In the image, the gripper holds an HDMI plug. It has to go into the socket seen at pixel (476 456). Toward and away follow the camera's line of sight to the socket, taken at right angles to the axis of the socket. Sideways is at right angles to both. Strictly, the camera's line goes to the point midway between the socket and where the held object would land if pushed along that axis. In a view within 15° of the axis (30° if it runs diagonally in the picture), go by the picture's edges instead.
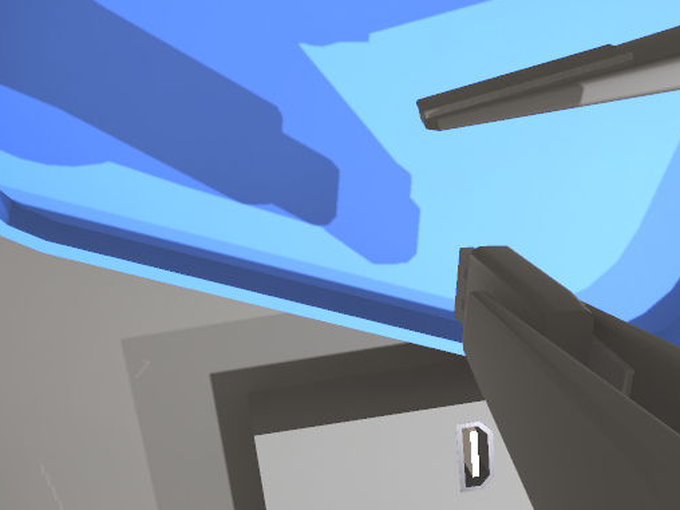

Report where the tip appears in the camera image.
[467, 281]
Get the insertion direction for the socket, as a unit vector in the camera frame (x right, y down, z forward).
[-0.01, -0.33, 0.94]
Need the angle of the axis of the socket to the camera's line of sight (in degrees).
38 degrees
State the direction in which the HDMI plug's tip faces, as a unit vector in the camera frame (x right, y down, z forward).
[-0.04, -0.31, 0.95]
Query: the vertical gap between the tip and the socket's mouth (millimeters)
0.3 mm
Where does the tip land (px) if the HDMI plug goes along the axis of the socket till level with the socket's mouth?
[467, 280]
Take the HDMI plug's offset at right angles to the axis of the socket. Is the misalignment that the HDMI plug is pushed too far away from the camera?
No
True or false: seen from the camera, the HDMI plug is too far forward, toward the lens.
True
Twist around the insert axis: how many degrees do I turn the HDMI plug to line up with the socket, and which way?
8°, counterclockwise
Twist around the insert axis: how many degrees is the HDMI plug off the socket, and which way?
8°, clockwise
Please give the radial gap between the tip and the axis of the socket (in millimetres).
40.2 mm
